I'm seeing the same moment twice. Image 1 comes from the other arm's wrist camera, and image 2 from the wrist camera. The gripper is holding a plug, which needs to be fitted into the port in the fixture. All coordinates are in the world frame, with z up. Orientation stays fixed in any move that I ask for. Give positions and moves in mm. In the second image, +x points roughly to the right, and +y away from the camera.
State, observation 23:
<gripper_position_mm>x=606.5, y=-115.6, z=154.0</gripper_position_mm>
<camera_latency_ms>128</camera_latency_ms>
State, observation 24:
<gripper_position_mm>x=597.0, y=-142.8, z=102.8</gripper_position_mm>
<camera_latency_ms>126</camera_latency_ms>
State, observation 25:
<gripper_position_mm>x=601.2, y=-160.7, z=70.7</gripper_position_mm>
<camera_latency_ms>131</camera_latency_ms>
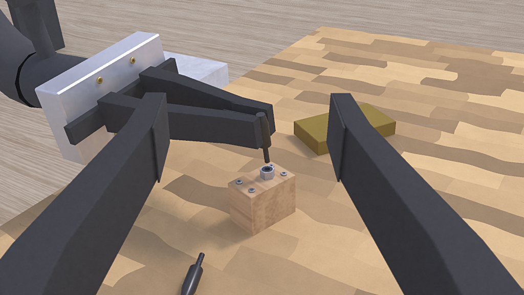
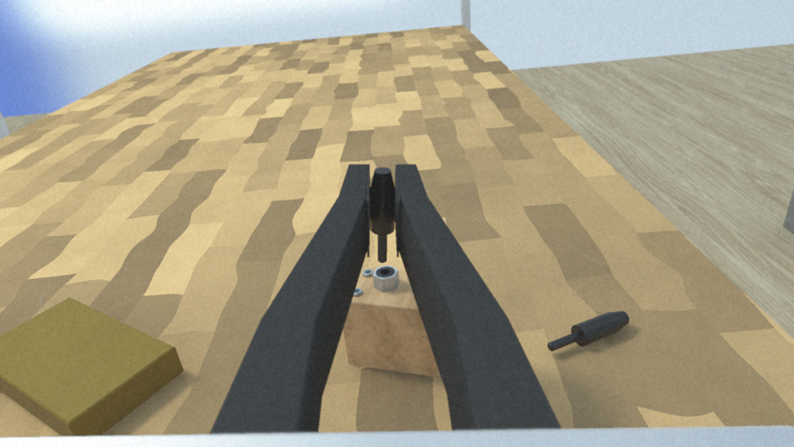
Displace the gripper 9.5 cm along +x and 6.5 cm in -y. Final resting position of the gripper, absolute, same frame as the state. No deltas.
x=696.2, y=-225.7, z=70.7
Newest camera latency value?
131 ms
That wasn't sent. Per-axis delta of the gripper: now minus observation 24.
x=4.2, y=-17.9, z=-32.1
